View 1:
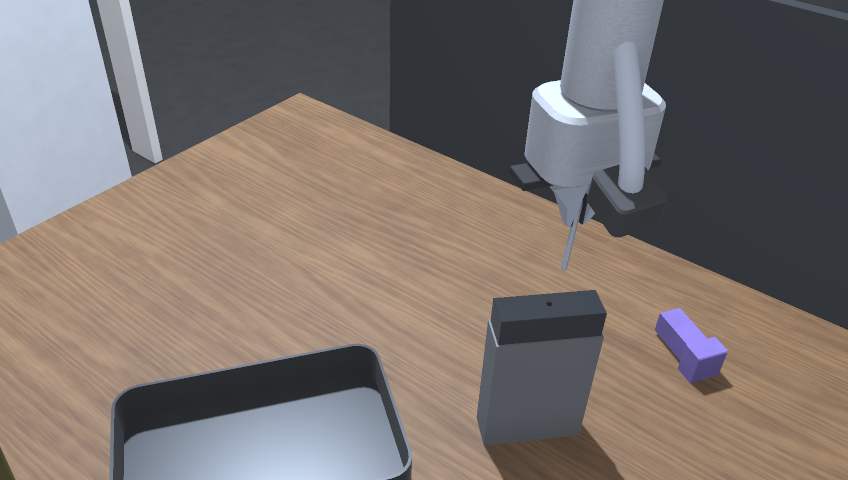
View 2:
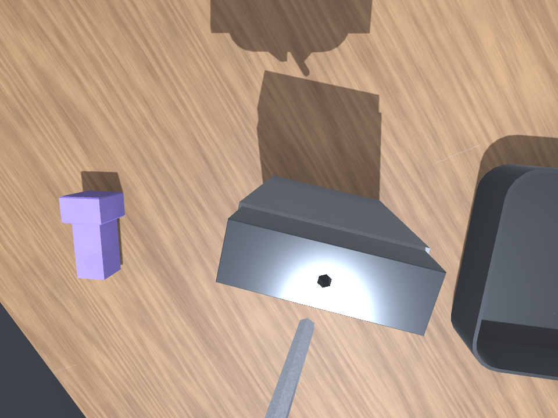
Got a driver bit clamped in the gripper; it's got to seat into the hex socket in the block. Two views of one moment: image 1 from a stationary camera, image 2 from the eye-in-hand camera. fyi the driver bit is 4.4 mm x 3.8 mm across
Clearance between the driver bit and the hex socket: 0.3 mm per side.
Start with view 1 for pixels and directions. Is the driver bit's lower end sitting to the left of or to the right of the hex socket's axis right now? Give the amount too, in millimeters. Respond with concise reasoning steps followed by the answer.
Tip at (563, 269), hex socket at (549, 303)
Gap along the axis ≈ 32.4 mm
Pushed straight in, it lands at (556, 303)
Its miss has a component of 7.2 px to the right
Scale that way ≈ 1.4 px/mm
Offset = 7.2 / 1.4 = 5.1 mm
Answer: 5.1 mm right

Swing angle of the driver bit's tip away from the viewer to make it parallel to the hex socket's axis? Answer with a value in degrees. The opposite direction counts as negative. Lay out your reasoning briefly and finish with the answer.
Tip at (563, 269)
30 mm back along its center line: (572, 231)
If it were straight, that would be at (569, 236)
The difference has a component of 6.8 px away from the viewer
At about 0.88 px/mm, that's 6.8 / 0.88 = 7.7 mm
Its back end leans asin(7.7 / 30) = 15° that way, so its tip points toward the viewer
Answer: 15

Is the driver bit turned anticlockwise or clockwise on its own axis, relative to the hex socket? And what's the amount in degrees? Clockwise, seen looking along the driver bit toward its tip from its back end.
11° anticlockwise

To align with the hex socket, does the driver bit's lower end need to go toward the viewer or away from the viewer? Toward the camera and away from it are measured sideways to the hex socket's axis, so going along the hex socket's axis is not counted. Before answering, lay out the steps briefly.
View 1: tip at (563, 269), hex socket at (549, 303)
View 2: tip at (307, 324), hex socket at (324, 281)
Let g be the gap along the axis, d the offset away from view 1's camera, and s the offset to the right in view 1
s ≈ 5.1 mm
In view 1 it looks 25.2 mm out along the axis: 0.74 g + 0.67 d = 25.2
In view 2 it looks -5.1 mm across the axis (right is positive): -0.65 d - 0.76 s = -5.1
Solving: g = 32.3 mm, d = 1.9 mm
Answer: toward

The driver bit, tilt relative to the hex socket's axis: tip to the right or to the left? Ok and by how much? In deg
3° left

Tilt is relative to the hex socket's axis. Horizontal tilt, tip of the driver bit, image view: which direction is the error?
Left

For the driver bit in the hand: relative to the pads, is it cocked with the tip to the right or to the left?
left

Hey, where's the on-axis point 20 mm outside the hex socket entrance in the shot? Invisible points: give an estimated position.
(553, 283)

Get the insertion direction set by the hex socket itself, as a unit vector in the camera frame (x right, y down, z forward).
[-0.03, 0.78, 0.62]

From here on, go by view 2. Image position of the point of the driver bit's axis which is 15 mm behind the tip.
(292, 368)

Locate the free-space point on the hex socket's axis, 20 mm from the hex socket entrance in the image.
(325, 307)

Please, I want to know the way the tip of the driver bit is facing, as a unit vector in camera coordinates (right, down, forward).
[0.29, -0.36, 0.89]

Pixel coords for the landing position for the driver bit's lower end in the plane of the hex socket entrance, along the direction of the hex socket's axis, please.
(309, 276)
